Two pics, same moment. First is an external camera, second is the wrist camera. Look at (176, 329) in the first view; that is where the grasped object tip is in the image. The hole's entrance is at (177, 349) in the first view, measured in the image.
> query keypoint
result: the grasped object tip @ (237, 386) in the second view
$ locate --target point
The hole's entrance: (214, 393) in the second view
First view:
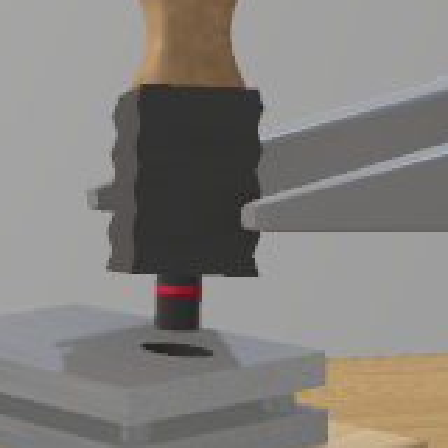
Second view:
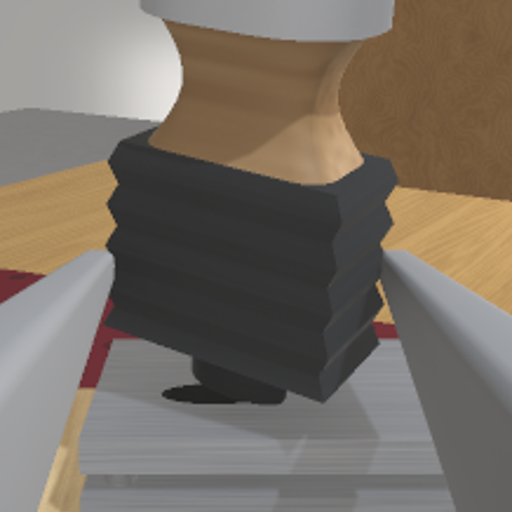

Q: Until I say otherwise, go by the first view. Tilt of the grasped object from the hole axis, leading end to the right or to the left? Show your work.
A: Leading end at (176, 329)
50 mm back along its center line: (187, 35)
If it were straight, that would be at (169, 33)
The difference has a component of 18.1 px to the right
At about 5.82 px/mm, that's 18.1 / 5.82 = 3.1 mm
Its upper end leans asin(3.1 / 50) = 4° that way, so its leading end points to the left
Answer: left

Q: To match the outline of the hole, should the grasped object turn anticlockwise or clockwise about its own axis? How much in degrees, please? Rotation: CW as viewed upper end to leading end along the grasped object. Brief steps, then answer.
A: Across its leading end, its midline runs from (156, 329) to (197, 329)
Matched to the hole, that would run from (160, 329) to (193, 329)
So it's rolled about 29° clockwise
Answer: anticlockwise, 29°

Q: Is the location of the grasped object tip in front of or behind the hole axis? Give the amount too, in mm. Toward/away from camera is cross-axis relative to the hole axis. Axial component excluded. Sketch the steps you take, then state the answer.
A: The first view: leading end at (176, 329), hole at (177, 349)
The second view: leading end at (237, 386), hole at (214, 393)
Let g be the gap along the axis, d the offset away from the first view's camera, and s the offset to the right in the first view
s ≈ 0.1 mm
In the first view it looks 3.4 mm out along the axis: 0.98 g + 0.18 d = 3.4
In the second view it looks 3.6 mm across the axis (right is positive): 0.78 d - 0.62 s = 3.6
Solving: g = 2.6 mm, d = 4.7 mm
Answer: behind, 4.7 mm

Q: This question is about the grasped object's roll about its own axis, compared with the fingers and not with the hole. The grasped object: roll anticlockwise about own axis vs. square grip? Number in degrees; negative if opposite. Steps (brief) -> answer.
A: Across its leading end, its midline runs from (156, 329) to (197, 329)
Square in the fingers, that would run from (160, 329) to (193, 329)
So it's rolled about 29° clockwise
Answer: -29

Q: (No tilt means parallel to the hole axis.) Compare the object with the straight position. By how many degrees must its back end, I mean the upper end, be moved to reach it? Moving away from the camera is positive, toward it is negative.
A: -7°

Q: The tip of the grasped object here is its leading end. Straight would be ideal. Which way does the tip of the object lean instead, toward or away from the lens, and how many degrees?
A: Toward the lens, 7°

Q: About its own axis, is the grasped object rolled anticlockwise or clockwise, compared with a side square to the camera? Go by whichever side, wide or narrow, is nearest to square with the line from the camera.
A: anticlockwise

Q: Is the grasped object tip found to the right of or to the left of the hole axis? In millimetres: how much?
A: right, 0.1 mm
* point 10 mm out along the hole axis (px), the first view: (175, 289)
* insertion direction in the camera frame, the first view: [0.03, 1.00, -0.04]
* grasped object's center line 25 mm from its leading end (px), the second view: (248, 242)
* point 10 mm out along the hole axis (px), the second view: (214, 335)
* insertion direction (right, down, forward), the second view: [0.00, 0.99, 0.15]
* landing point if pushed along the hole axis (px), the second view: (237, 401)
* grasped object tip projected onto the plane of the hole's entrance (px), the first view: (177, 344)

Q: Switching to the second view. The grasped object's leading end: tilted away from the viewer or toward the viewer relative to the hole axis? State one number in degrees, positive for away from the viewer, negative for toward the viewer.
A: 7
